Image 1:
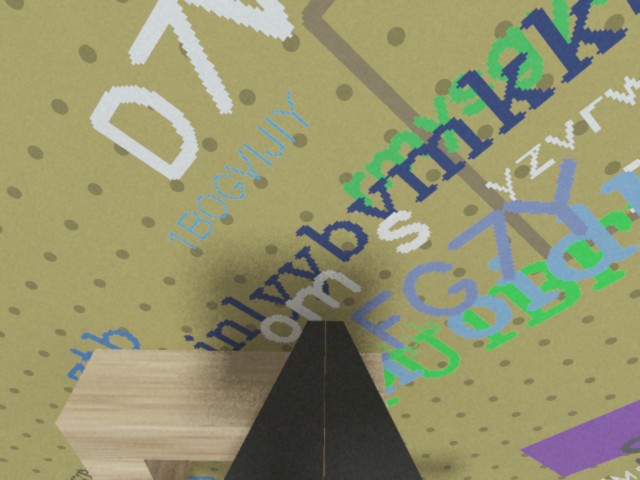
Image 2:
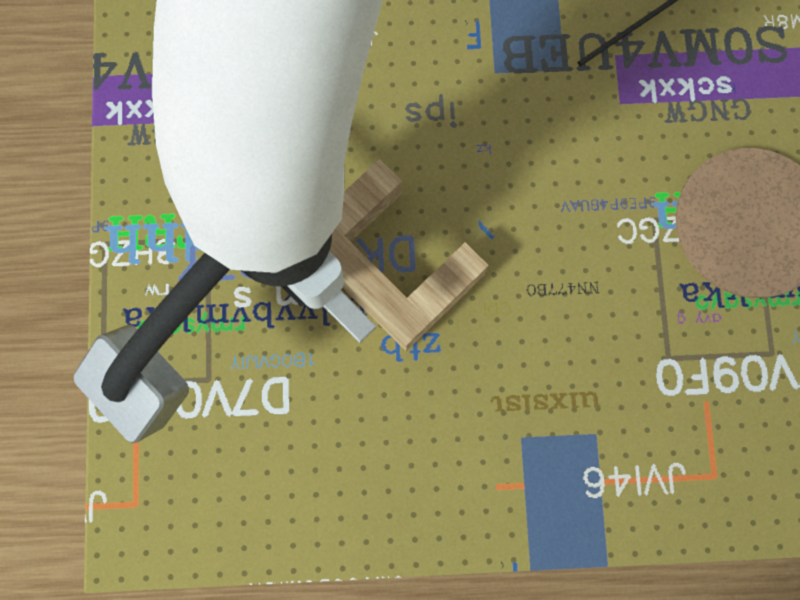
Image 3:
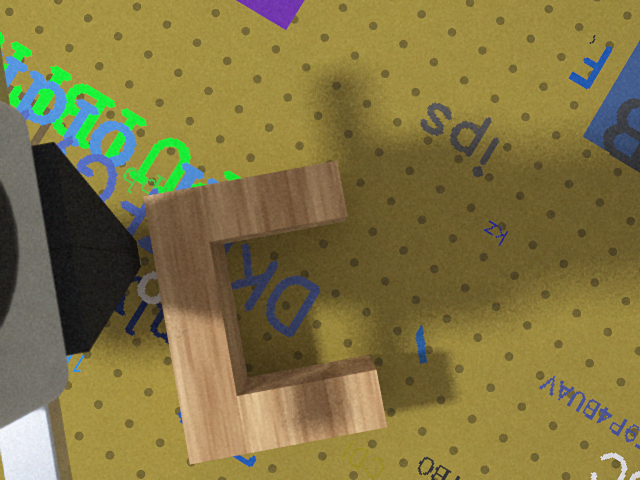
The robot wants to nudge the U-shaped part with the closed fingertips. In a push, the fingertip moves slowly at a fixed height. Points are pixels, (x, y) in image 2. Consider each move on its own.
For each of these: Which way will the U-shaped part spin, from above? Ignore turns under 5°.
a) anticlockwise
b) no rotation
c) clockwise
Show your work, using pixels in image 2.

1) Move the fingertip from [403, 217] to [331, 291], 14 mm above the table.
Center of mass: [384, 263]
Looking along the push, its line passes 11 mm right of the center of mass.
Pushing on the right turns it counterclockwise.
Answer: a

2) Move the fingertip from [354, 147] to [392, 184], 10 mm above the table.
Center of mass: [384, 263]
Looking along the push, its line passes 40 mm left of the center of mass.
Pushing on the left turns it clockwise.
Answer: c

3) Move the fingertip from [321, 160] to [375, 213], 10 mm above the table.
Center of mass: [384, 263]
Looking along the push, its line passes 19 mm left of the center of mass.
Pushing on the left turns it clockwise.
Answer: c

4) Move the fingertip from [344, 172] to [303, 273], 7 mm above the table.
Center of mass: [384, 263]
Looking along the push, its line passes 45 mm right of the center of mass.
Pushing on the right turns it counterclockwise.
Answer: a
